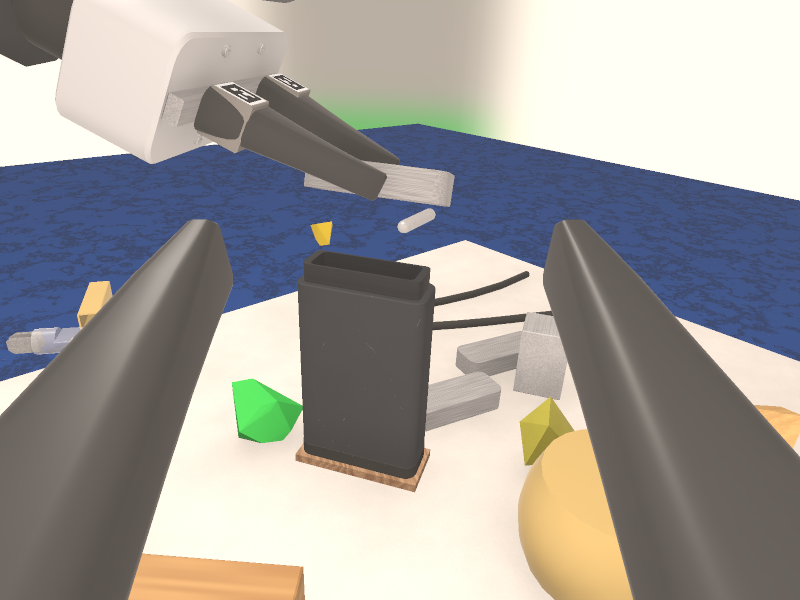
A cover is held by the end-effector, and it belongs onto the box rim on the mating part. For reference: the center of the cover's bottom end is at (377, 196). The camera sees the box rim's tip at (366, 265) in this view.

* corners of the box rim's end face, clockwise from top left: (300, 263), (318, 249), (431, 267), (420, 282)
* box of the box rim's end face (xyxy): [300, 249, 431, 282]
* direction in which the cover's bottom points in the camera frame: [-0.14, 0.98, 0.15]
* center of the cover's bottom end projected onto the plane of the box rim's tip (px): (375, 265)
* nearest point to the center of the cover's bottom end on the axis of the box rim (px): (367, 196)
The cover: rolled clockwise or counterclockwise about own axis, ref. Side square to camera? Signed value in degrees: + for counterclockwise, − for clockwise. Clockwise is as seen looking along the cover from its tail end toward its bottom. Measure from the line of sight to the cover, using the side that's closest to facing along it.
-16
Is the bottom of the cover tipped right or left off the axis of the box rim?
left
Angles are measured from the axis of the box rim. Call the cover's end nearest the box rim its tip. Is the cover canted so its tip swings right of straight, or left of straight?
Left
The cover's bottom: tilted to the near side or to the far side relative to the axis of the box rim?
near side
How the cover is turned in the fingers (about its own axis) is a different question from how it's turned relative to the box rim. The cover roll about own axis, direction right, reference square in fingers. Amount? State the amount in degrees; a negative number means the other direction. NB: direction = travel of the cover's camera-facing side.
-5
